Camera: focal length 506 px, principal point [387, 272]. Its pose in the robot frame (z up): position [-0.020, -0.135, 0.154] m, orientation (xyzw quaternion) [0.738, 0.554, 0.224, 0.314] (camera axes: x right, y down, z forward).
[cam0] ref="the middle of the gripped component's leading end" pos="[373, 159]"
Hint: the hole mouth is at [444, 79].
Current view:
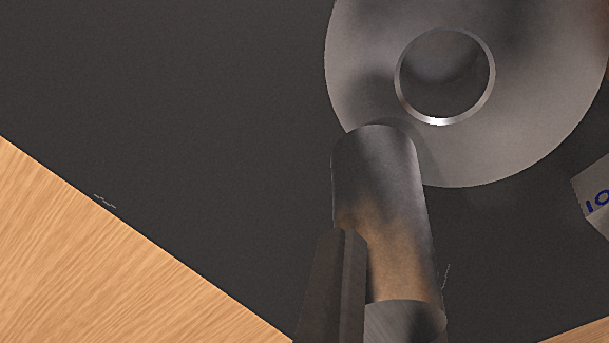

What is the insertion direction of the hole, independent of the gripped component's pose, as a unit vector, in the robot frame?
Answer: [0.00, 0.00, -1.00]

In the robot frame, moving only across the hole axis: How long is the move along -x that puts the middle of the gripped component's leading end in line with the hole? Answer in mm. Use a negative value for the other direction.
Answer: +9.3

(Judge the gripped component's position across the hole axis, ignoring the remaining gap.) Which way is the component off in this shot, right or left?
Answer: It's off to the left.

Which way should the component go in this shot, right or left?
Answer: It should go right.

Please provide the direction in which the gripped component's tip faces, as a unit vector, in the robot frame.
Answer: [-0.19, -0.06, -0.98]

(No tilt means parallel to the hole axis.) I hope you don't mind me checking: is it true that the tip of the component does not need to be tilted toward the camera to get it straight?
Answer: Yes

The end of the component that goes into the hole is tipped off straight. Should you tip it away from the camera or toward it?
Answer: away

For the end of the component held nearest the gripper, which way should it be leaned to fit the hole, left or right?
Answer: left

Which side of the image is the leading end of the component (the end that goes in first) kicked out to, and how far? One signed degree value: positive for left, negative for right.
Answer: 6°

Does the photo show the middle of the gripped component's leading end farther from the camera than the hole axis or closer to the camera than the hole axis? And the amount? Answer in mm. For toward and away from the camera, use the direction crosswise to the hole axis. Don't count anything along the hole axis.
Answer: 14.2 mm farther

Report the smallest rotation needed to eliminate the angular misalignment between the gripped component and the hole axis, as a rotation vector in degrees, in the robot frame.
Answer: [3, -11, 0]
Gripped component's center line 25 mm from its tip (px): [381, 231]
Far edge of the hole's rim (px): [443, 120]
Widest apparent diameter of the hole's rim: 93 px
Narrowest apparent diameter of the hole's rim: 86 px
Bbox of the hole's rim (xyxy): [399, 32, 490, 120]
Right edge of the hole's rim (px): [490, 77]
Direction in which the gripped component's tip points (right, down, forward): [-0.09, -0.82, 0.57]
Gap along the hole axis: 15.0 mm
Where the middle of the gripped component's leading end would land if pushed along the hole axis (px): [375, 130]
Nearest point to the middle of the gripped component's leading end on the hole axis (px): [448, 106]
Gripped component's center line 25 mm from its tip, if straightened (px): [370, 219]
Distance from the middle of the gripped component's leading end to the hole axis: 23.9 mm
